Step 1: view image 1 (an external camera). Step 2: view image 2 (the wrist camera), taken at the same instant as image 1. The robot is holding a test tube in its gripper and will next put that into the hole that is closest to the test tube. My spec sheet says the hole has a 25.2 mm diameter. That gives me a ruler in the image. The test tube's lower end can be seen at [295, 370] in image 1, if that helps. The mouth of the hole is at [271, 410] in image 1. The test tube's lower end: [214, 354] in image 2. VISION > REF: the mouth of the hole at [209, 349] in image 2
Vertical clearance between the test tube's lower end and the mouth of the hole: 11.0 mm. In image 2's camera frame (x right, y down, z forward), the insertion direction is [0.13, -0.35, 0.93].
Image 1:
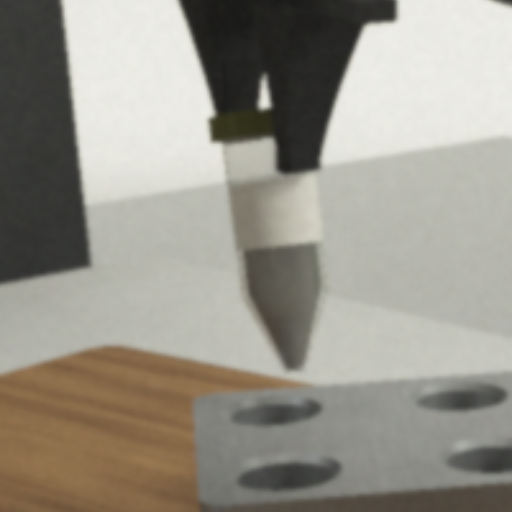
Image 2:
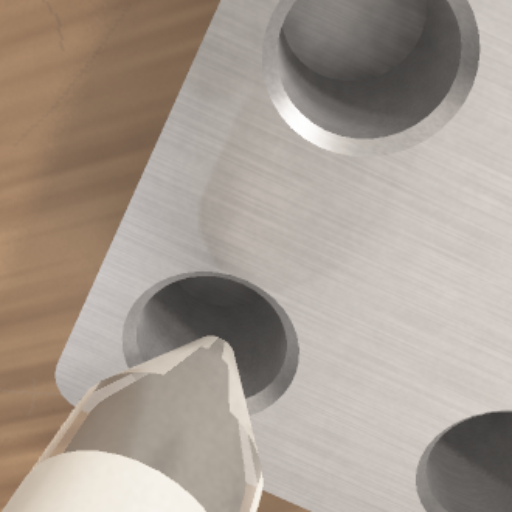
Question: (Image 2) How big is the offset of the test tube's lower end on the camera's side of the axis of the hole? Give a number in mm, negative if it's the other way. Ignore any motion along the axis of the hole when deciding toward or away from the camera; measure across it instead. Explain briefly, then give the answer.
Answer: Image 2: tip at [214, 354], hole at [209, 349]
Image 1: tip at [295, 370], hole at [271, 410]
Let g be the gap along the axis, d the offset away from image 2's camera, and s the offset to the right in image 2
s ≈ 0.9 mm
In image 2 it looks 0.5 mm out along the axis: 0.6 g + 0.8 d = 0.5
In image 1 it looks 11.0 mm out along the axis: 0.96 g - 0.09 d - 0.28 s = 11.0
Solving: g = 11.0 mm, d = -7.6 mm
=> +7.6
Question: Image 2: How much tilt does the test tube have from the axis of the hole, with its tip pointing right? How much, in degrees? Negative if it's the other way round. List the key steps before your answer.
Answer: Tip at [214, 354]
20 mm back along its center line: [168, 447]
If it were straight, that would be at [197, 454]
The difference has a component of 29.5 px left
At about 8.18 px/mm, that's 29.5 / 8.18 = 3.6 mm
Its tail end leans asin(3.6 / 20) = 10° that way, so its tip points right
=> +10
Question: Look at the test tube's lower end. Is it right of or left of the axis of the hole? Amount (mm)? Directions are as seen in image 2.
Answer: Right, 0.9 mm
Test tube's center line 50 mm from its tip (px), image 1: [272, 192]
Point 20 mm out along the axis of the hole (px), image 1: [267, 342]
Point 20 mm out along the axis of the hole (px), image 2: [193, 436]
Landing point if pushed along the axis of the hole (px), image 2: [221, 311]
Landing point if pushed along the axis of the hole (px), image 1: [297, 407]
